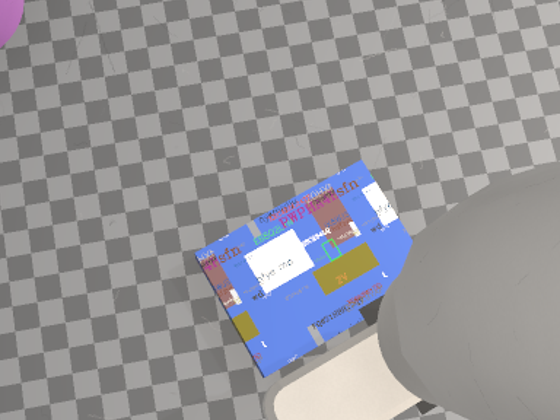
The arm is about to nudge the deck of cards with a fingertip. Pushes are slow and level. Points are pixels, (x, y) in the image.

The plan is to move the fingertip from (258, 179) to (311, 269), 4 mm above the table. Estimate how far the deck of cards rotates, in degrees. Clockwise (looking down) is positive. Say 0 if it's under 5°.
0

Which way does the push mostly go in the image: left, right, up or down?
down
